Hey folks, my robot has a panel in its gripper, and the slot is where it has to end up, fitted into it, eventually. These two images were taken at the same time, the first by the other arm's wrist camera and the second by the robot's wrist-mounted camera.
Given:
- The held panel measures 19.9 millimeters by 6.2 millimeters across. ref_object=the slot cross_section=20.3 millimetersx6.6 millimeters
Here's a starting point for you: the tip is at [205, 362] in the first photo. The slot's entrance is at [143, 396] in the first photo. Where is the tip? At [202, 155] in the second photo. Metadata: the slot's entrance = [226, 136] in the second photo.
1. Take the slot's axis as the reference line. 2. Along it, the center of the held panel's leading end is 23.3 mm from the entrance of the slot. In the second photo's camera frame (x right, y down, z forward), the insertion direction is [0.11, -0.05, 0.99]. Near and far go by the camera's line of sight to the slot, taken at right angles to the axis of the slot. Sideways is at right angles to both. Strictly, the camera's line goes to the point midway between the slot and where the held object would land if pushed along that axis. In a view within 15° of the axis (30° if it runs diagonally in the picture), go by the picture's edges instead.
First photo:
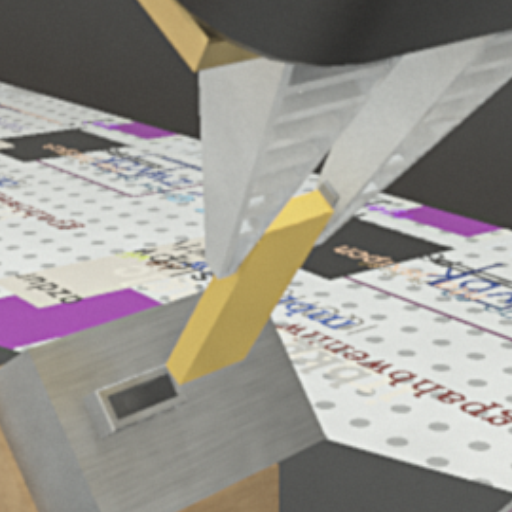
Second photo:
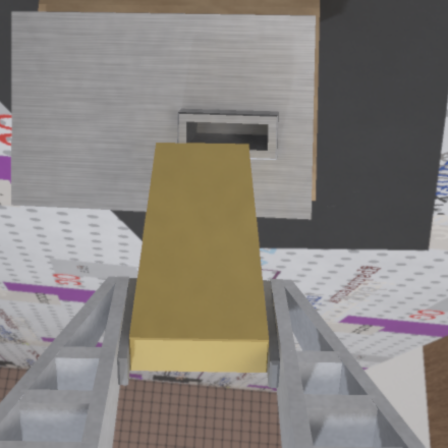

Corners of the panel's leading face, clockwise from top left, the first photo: [165, 365], [229, 340], [243, 359], [179, 385]
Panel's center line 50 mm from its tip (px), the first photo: [281, 229]
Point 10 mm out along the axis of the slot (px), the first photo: [164, 384]
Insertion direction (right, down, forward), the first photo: [-0.61, 0.31, 0.72]
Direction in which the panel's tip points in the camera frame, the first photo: [-0.37, 0.56, 0.74]
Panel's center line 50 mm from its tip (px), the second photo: [199, 325]
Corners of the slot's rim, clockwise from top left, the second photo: [186, 121], [268, 124], [267, 150], [186, 147]
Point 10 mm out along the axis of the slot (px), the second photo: [223, 143]
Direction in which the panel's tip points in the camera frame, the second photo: [0.01, -0.37, 0.93]
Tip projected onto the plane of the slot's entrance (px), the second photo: [212, 136]
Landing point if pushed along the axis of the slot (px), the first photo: [153, 391]
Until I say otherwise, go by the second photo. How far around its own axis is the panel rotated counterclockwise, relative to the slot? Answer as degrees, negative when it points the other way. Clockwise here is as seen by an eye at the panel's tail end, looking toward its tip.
-1
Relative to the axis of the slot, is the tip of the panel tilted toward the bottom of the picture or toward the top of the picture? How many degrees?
Up, 19°
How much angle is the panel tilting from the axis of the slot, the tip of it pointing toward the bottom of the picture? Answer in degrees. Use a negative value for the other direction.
-19
